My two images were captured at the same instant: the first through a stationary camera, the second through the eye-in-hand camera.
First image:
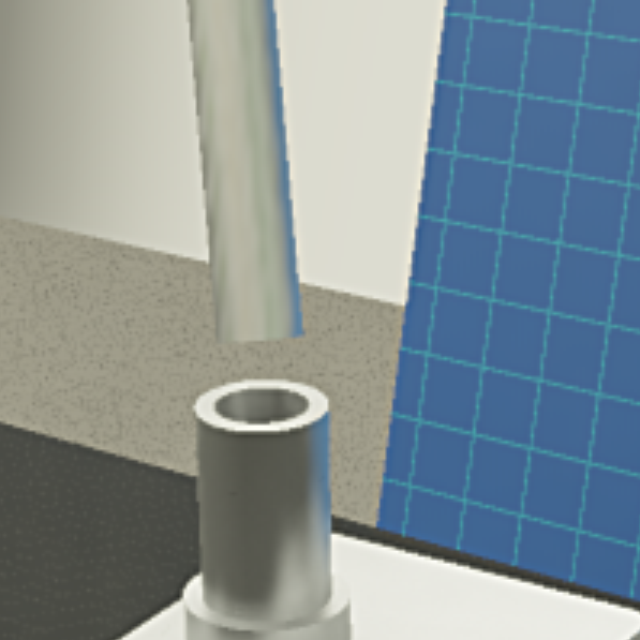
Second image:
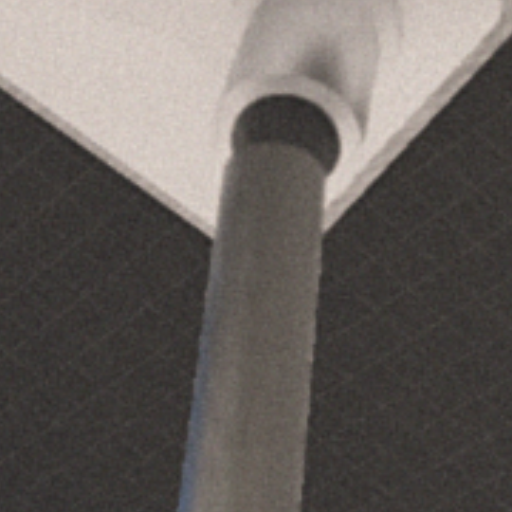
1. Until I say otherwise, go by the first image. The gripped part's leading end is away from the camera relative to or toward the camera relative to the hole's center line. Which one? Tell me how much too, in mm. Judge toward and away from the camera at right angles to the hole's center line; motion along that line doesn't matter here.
0.4 mm toward

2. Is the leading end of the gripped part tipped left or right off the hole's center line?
Right

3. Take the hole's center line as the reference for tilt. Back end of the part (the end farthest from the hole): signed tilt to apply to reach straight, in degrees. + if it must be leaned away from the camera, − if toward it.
-20°

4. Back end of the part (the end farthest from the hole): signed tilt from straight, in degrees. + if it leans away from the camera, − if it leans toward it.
20°
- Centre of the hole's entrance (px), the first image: [261, 405]
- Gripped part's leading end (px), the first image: [260, 339]
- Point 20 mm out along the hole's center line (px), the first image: [256, 228]
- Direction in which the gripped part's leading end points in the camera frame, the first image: [0.09, 1.00, 0.04]
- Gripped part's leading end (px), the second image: [274, 178]
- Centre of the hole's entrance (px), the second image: [285, 144]
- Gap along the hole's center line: 7.7 mm
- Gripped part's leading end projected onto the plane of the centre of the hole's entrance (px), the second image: [285, 140]
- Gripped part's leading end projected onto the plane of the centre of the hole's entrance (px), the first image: [262, 406]

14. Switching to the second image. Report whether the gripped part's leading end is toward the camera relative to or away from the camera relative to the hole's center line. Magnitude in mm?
0.4 mm toward

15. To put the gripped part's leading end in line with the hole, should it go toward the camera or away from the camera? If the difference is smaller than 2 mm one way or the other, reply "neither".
neither
